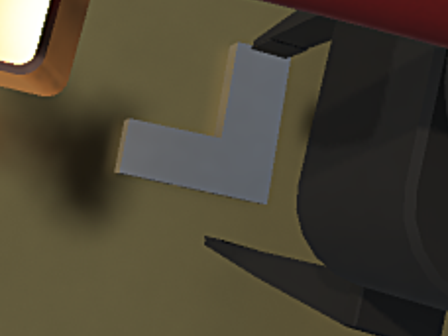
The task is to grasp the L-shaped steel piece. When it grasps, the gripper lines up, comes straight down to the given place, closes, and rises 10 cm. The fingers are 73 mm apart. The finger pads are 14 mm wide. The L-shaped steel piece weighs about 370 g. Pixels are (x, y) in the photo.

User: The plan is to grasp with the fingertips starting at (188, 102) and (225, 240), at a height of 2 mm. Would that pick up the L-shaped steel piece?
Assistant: Yes.
